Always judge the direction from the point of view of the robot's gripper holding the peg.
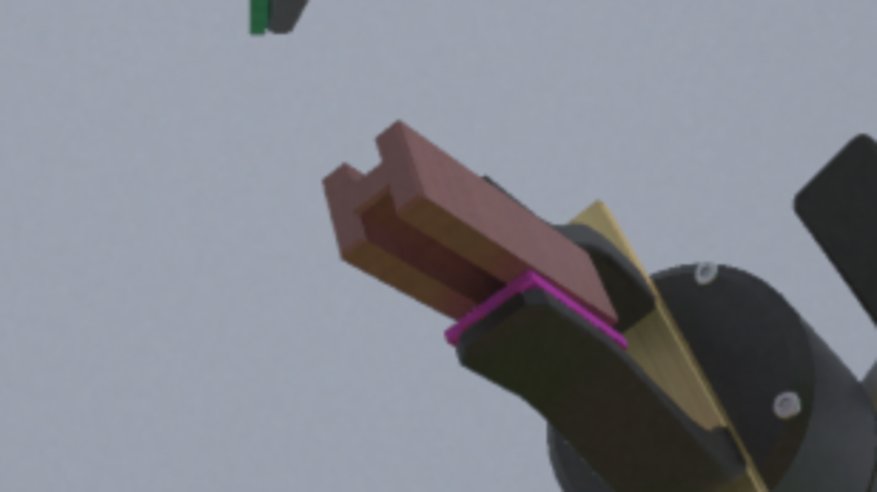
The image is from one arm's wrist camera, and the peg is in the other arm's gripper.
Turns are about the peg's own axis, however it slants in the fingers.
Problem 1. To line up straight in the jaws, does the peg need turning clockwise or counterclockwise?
clockwise
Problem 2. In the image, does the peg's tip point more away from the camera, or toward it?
toward
